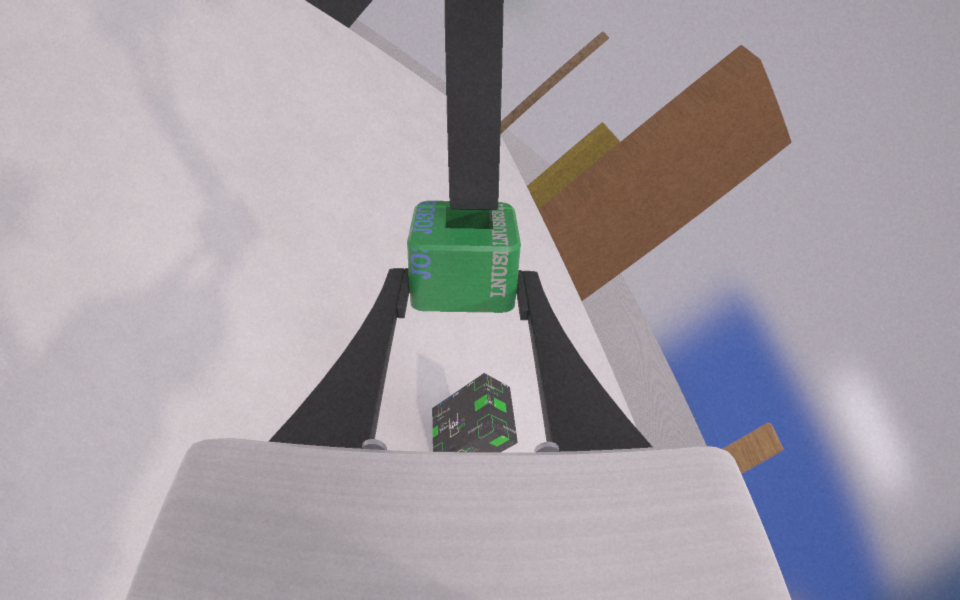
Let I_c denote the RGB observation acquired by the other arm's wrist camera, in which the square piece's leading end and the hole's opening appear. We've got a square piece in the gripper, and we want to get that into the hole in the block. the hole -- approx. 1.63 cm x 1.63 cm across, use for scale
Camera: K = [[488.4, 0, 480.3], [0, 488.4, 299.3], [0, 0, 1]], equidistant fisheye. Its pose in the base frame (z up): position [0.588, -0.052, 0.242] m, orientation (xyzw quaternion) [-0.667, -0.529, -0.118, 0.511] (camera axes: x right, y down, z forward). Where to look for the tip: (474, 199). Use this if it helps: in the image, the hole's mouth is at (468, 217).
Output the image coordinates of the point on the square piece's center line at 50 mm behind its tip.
(474, 53)
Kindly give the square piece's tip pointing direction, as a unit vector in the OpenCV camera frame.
[-0.01, 0.76, 0.66]
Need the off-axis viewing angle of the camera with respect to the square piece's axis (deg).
60.8 degrees
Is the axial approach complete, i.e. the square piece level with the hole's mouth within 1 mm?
No
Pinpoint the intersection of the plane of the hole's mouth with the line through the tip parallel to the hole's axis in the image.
(474, 216)
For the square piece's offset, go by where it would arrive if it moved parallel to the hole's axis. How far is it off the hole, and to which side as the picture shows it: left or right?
1.8 mm to the right
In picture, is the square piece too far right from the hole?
Yes
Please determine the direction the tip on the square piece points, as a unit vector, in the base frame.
[0.37, 0.59, -0.72]
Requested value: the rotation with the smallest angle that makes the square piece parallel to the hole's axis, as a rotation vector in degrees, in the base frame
[-3, -2, -3]
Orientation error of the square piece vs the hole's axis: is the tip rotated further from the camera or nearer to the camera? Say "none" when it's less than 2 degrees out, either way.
Further
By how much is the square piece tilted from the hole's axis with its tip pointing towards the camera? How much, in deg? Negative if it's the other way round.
-4.3
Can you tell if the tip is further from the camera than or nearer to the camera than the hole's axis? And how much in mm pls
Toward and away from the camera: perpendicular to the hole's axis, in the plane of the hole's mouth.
Further, 0.8 mm
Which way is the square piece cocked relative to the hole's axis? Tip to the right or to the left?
Right
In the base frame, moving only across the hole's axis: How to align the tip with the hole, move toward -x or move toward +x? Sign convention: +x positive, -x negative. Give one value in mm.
-0.1
